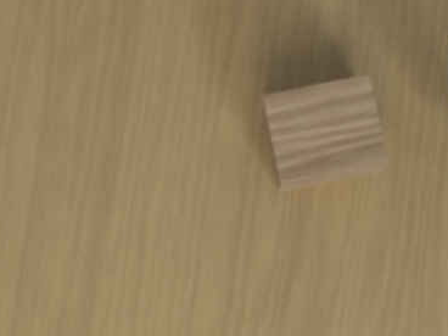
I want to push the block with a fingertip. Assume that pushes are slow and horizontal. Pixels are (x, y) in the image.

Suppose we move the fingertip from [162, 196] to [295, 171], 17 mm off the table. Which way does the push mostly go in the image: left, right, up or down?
right

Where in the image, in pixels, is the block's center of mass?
[322, 134]

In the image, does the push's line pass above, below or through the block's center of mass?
Below it

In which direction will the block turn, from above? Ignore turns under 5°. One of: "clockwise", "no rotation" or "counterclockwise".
counterclockwise
